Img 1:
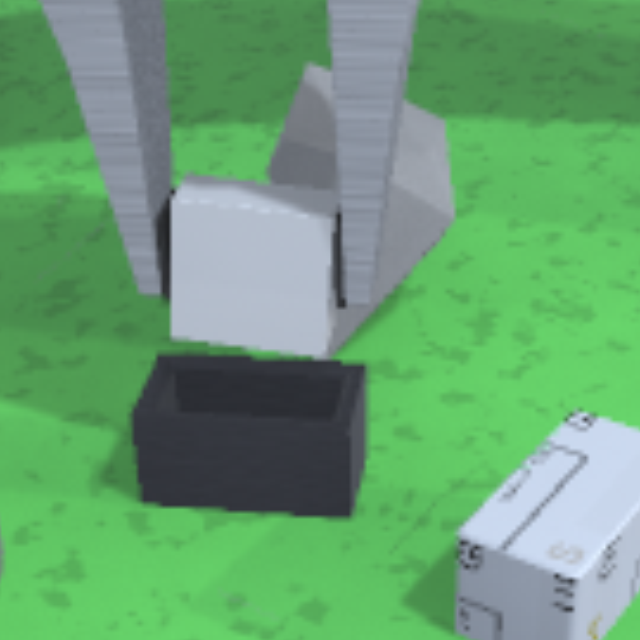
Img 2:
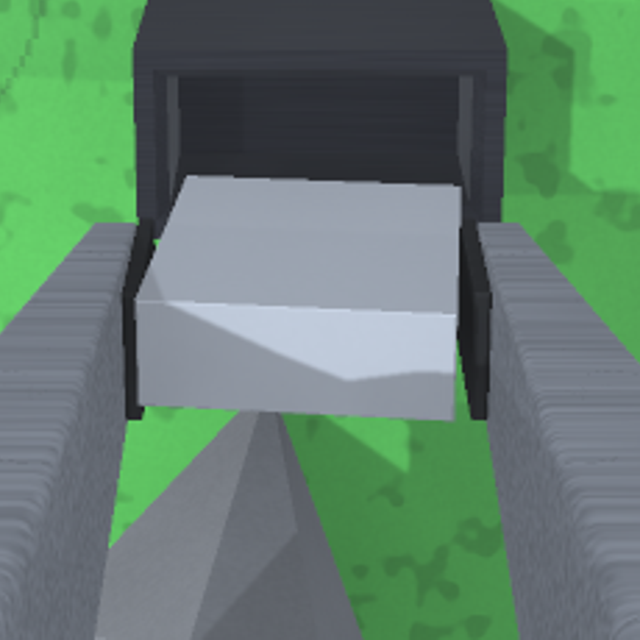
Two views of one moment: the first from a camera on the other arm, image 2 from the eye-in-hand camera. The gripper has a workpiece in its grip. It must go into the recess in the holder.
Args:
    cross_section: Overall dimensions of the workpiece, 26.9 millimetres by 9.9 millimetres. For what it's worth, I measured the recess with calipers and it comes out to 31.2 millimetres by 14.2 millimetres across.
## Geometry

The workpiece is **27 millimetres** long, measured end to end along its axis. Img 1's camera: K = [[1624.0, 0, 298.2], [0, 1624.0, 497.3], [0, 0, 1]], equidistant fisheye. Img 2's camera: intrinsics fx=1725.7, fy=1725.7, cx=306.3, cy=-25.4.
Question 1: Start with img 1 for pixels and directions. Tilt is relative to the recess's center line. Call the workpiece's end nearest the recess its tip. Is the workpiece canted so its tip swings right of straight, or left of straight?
Left
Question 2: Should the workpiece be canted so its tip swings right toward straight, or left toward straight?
Right
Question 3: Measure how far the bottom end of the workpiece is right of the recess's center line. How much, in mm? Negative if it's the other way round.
1.0
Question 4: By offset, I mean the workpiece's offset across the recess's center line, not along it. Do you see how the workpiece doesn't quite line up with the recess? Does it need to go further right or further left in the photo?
It needs to go further left.
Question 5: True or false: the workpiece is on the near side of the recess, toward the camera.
False
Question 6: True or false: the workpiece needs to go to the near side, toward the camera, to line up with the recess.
True
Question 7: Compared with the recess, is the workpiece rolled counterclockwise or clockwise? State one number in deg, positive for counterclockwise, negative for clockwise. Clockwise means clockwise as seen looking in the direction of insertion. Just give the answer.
0.0
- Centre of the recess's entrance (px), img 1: (250, 388)
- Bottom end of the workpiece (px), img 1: (252, 333)
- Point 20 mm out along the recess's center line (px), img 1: (243, 288)
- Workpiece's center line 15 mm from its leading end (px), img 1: (255, 258)
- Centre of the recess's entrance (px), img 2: (319, 146)
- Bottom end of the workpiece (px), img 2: (323, 226)
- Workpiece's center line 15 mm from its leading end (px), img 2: (308, 295)
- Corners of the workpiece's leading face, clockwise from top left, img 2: (187, 174), (460, 185), (458, 278), (189, 266)
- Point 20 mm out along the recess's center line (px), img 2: (321, 228)
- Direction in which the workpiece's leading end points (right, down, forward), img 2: [0.10, -0.28, 0.96]
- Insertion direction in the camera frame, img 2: [0.00, -0.28, 0.96]
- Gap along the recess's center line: 8.0 mm
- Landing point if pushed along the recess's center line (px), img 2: (322, 194)
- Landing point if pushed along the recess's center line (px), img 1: (254, 372)
